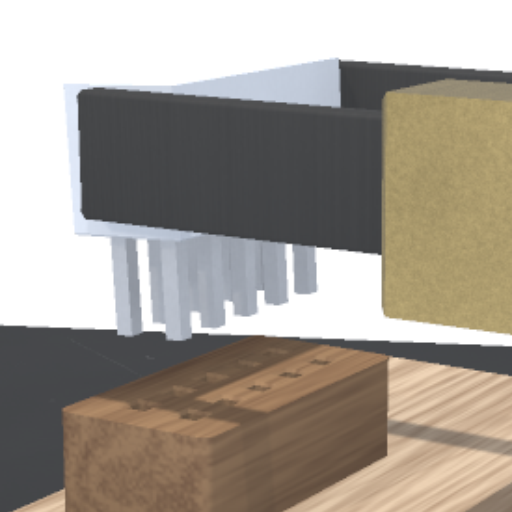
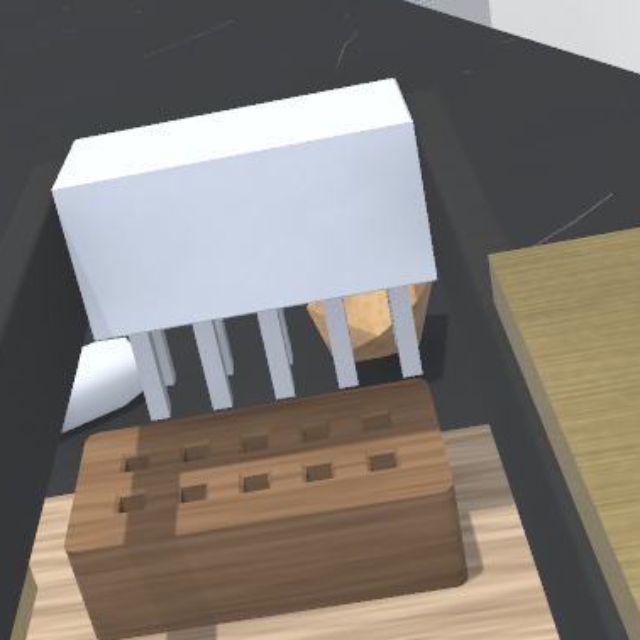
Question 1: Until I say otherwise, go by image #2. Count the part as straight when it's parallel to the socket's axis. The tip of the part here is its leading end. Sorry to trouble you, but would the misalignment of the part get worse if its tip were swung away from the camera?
No

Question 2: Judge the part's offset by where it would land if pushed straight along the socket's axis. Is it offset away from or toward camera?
Away

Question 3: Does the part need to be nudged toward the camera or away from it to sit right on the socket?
Toward it

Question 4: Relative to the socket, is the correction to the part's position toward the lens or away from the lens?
Toward the lens

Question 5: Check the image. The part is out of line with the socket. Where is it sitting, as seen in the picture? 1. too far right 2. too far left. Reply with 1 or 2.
1
